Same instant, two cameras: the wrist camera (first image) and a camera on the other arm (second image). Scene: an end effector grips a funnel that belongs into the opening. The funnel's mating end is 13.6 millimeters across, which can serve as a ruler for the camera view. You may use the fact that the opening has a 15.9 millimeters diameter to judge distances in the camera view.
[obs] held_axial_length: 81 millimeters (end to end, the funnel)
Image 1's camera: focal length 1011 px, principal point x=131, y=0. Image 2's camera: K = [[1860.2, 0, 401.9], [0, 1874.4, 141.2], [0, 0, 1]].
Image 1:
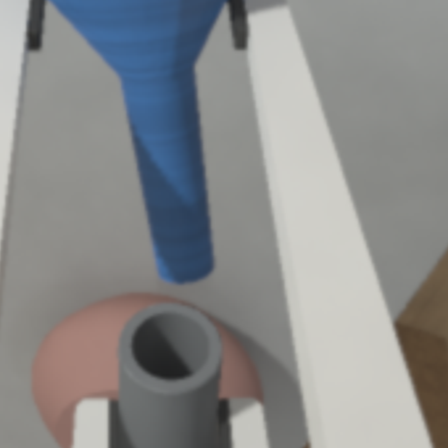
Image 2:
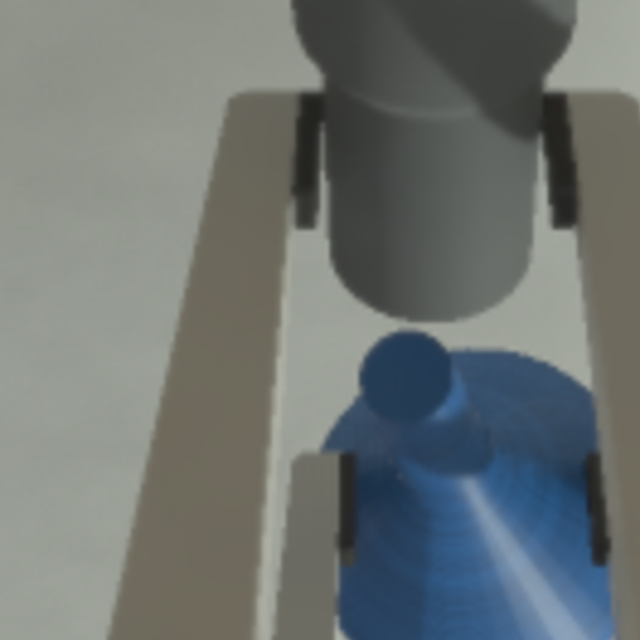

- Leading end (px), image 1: x=186, y=267
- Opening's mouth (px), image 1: x=170, y=345
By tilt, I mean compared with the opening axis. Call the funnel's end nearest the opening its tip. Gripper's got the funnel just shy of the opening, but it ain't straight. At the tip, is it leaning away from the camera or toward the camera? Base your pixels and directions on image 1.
Toward
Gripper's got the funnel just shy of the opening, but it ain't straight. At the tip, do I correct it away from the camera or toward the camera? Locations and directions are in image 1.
Away
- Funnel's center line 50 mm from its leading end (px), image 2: x=456, y=481
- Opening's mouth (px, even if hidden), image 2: x=430, y=245
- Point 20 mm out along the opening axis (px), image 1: x=172, y=281
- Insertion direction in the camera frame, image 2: [0.00, -0.70, -0.72]
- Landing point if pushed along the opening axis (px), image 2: x=406, y=241
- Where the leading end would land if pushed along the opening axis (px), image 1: x=182, y=342
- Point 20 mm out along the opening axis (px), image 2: x=428, y=363
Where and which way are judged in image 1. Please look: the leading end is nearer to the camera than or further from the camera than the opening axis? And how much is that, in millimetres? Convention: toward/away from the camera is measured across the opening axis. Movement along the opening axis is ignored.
Further, 0.8 mm
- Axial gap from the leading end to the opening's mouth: 23.0 mm
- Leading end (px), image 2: x=406, y=375
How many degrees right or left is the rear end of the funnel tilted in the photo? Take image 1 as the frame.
10° left.
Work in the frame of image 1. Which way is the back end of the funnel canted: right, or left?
It's canted left.
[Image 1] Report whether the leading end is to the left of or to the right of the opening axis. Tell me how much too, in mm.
Right, 2.4 mm
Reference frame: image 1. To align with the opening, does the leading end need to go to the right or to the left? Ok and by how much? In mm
Left, 2.4 mm
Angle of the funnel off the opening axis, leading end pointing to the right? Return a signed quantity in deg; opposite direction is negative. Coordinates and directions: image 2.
-8
